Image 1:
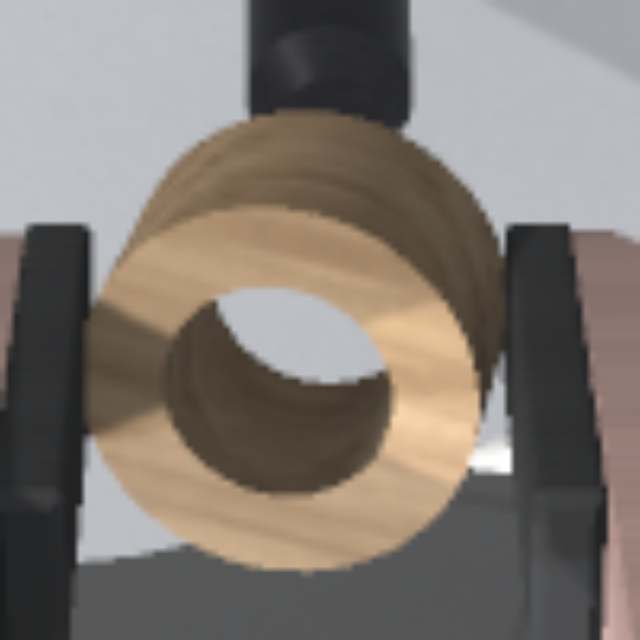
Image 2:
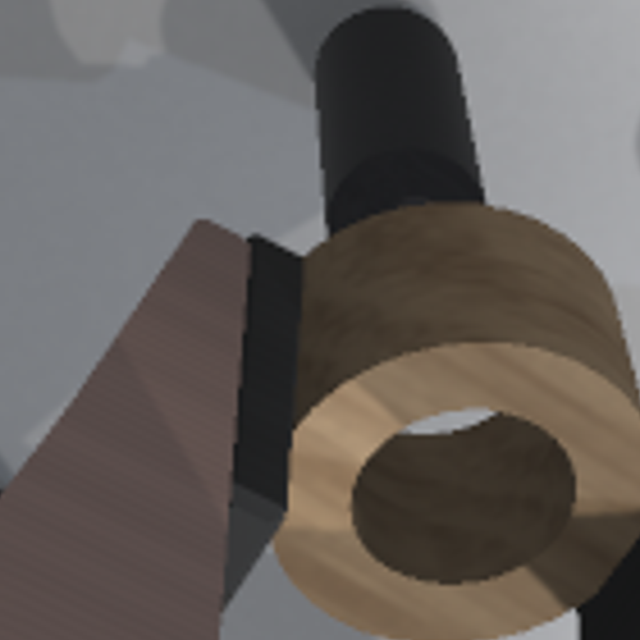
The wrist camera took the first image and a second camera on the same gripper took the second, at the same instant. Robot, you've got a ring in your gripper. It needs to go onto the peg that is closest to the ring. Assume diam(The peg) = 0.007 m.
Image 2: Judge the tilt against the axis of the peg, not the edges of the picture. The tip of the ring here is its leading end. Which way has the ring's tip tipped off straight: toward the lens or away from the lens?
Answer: Toward the lens, by 14.9°.
